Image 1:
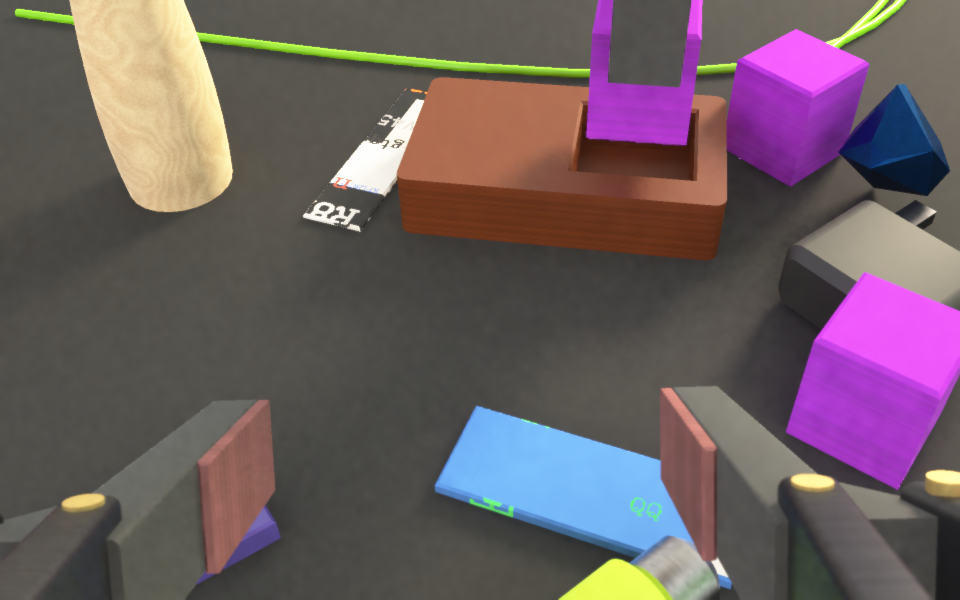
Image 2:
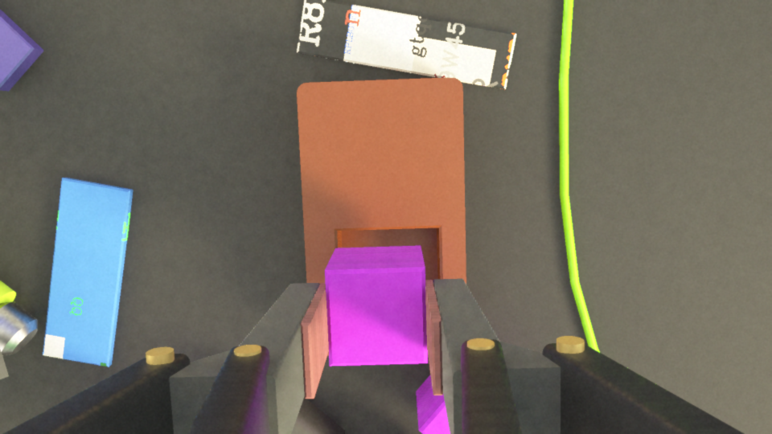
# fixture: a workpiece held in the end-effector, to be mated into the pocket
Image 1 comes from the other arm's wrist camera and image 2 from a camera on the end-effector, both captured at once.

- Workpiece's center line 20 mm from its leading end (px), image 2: (377, 305)
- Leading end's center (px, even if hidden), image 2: (379, 287)
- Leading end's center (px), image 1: (638, 116)
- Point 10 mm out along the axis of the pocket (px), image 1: (638, 107)
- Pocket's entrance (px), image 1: (635, 138)
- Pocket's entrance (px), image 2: (389, 279)
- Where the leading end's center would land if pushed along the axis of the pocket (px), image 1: (635, 145)
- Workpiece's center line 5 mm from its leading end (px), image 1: (640, 100)
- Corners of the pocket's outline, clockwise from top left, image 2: (336, 231), (439, 228), (441, 327), (341, 329)
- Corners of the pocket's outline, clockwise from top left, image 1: (583, 102), (695, 110), (693, 179), (571, 169)
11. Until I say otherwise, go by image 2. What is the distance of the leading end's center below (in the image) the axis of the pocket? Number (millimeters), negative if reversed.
0.3
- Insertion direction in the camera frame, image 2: [0.02, -0.14, 0.99]
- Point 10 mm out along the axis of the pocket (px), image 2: (389, 287)
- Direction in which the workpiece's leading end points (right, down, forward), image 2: [0.01, -0.14, 0.99]
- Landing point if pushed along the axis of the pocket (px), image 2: (380, 280)
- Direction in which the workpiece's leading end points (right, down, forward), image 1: [0.03, 0.71, 0.70]
